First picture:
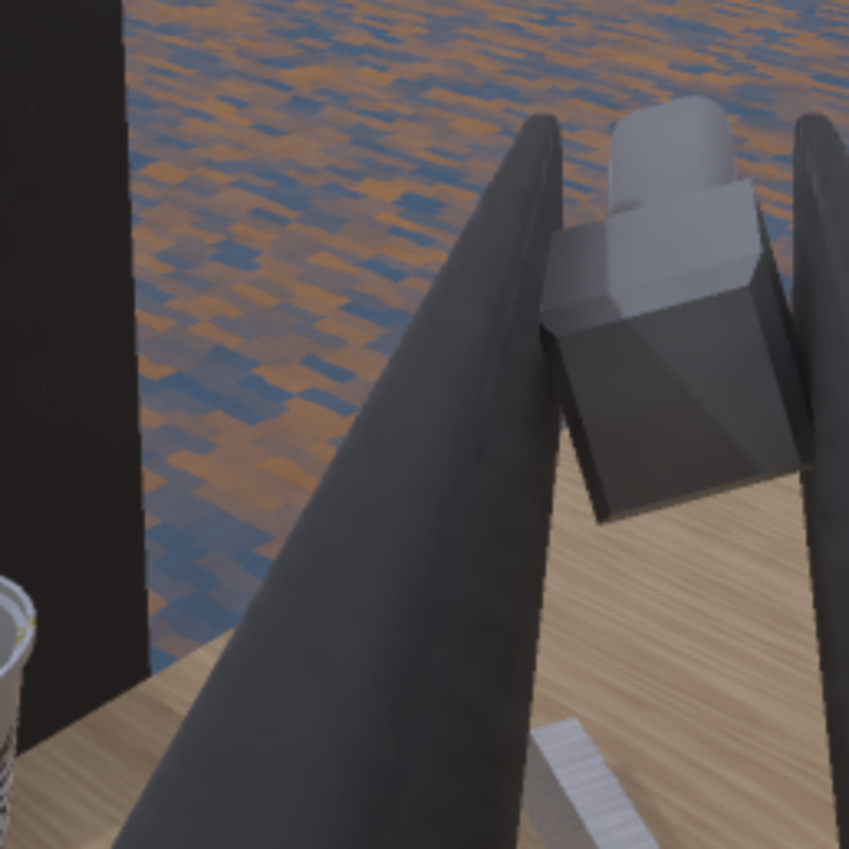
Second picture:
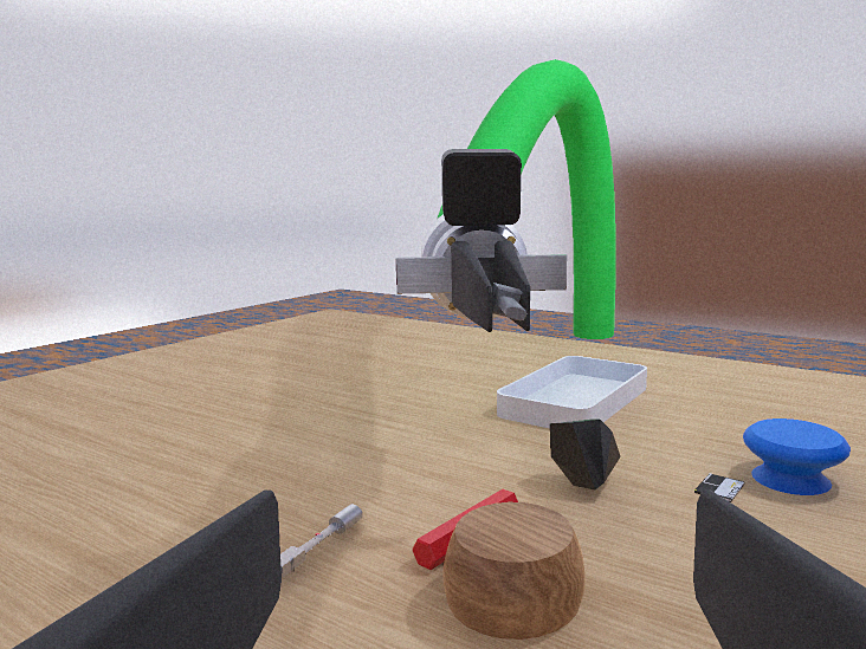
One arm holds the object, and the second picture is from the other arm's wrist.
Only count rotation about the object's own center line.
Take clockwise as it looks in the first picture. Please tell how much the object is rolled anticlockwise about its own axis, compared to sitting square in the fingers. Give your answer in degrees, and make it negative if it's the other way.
16

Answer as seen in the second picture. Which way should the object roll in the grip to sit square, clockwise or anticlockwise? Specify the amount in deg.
16 degrees anticlockwise

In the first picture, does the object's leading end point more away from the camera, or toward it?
Away

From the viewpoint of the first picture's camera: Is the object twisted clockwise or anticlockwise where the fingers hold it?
Anticlockwise

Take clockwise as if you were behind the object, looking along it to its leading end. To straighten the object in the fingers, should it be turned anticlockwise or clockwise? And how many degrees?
16 degrees clockwise
